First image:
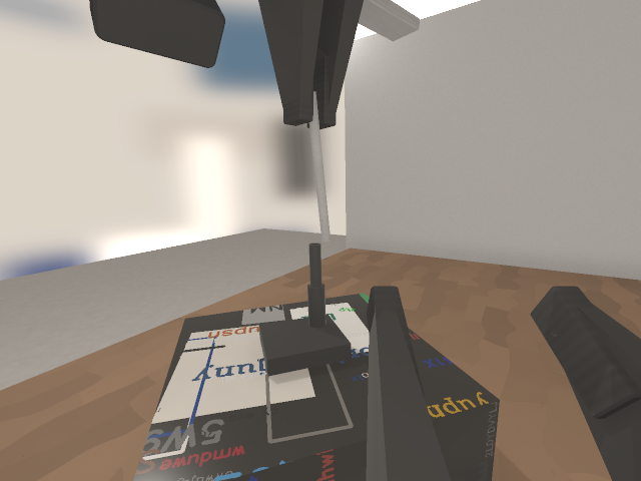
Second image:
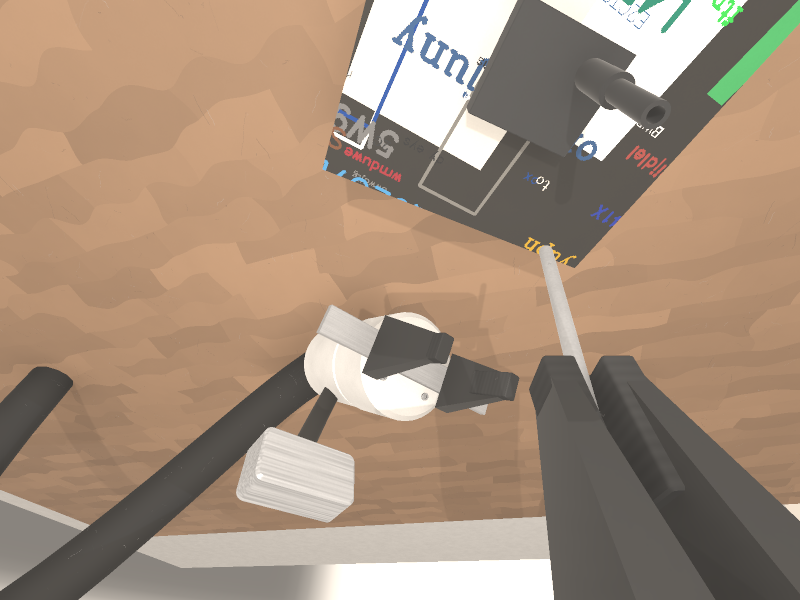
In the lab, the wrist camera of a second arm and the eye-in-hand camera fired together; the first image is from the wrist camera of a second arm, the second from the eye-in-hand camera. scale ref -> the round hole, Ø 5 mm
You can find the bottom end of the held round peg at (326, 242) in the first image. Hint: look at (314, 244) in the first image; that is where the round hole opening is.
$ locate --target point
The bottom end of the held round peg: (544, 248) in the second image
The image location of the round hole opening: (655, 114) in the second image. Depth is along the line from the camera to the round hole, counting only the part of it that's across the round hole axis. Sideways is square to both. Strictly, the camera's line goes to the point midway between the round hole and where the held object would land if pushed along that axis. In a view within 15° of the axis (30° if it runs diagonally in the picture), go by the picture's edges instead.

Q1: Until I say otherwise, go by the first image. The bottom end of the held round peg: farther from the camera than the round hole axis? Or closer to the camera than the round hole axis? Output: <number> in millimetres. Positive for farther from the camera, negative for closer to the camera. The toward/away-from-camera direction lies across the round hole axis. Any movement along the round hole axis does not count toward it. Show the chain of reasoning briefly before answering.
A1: The first image: tip at (326, 242), round hole at (314, 244)
The second image: tip at (544, 248), round hole at (655, 114)
Let g be the gap along the axis, d the offset away from the first image's camera, and s the offset to the right in the first image
s ≈ 6.7 mm
In the first image it looks 0.4 mm out along the axis: 0.98 g + 0.2 d = 0.4
In the second image it looks 47.3 mm across the axis (down is positive): -0.97 d + 0.25 s = 47.3
Solving: g = 10.0 mm, d = -47.0 mm
Final answer: -47.0
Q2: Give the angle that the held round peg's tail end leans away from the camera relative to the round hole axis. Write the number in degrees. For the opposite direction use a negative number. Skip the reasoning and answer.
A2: -4
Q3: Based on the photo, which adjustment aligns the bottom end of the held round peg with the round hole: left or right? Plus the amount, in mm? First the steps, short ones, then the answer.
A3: Tip at (326, 242), round hole at (314, 244)
Gap along the axis ≈ 10.1 mm
Pushed straight in, it lands at (326, 262)
Its miss has a component of 11.4 px right
Scale that way ≈ 1.71 px/mm
Offset = 11.4 / 1.71 = 6.7 mm
Final answer: left, 6.7 mm
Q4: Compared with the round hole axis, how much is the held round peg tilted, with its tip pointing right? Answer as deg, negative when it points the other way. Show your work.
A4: Tip at (326, 242)
50 mm back along its center line: (315, 138)
If it were straight, that would be at (324, 138)
The difference has a component of 8.6 px left
At about 2.15 px/mm, that's 8.6 / 2.15 = 4.0 mm
Its tail end leans asin(4.0 / 50) = 5° that way, so its tip points right
Final answer: 5
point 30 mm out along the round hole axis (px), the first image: (313, 198)
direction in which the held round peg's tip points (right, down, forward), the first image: [0.10, 0.96, 0.25]
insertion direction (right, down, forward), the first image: [0.03, 0.98, 0.19]
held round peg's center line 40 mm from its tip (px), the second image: (566, 329)
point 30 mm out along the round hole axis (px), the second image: (716, 151)
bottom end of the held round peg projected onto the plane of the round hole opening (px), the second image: (538, 233)
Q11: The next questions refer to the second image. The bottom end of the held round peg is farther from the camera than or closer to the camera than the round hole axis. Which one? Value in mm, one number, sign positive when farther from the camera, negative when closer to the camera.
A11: 9.3
